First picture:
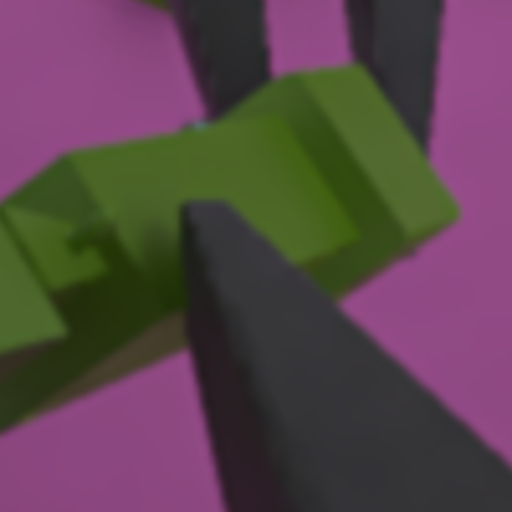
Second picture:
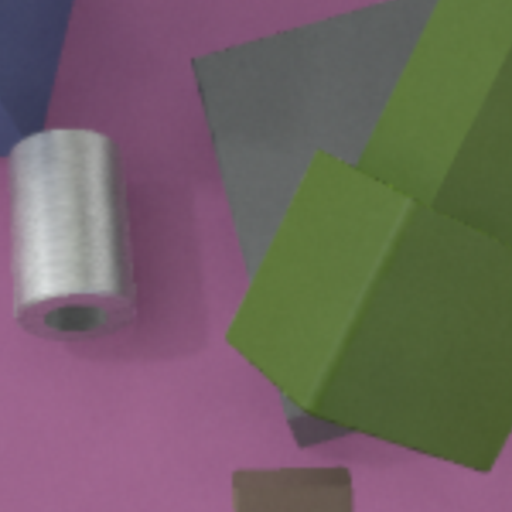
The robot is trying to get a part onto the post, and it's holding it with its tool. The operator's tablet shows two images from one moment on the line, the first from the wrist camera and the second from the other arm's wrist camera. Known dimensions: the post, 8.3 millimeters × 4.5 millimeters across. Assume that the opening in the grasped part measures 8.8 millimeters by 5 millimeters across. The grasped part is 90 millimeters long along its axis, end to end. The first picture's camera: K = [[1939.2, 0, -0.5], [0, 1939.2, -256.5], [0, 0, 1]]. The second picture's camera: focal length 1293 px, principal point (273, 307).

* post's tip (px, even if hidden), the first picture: (367, 189)
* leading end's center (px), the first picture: (319, 201)
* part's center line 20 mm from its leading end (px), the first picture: (223, 232)
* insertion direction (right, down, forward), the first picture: [-0.01, 0.18, 0.98]
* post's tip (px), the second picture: (291, 477)
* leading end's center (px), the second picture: (355, 406)
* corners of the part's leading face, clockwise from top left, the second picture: (218, 336), (395, 399), (493, 477), (304, 415)
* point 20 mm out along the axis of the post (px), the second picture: (284, 193)
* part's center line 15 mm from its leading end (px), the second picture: (454, 213)
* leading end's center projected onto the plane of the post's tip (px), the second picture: (356, 475)
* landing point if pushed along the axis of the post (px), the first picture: (307, 197)

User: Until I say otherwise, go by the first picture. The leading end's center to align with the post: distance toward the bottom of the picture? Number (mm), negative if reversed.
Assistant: -0.6

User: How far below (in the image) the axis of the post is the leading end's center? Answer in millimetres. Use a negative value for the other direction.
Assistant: 0.6

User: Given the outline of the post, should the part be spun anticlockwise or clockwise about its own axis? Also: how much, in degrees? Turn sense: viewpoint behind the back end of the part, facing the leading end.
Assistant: 28 degrees clockwise

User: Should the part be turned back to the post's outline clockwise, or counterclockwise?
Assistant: clockwise

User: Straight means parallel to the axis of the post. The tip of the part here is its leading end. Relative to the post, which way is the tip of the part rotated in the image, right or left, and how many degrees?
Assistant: Right, 28 degrees

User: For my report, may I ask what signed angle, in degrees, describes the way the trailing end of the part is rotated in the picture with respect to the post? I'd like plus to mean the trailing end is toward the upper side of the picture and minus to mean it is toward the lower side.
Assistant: -3°

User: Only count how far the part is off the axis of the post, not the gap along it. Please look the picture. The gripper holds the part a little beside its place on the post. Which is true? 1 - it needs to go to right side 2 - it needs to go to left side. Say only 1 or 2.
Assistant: 1

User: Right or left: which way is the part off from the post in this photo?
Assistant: It's off to the left.
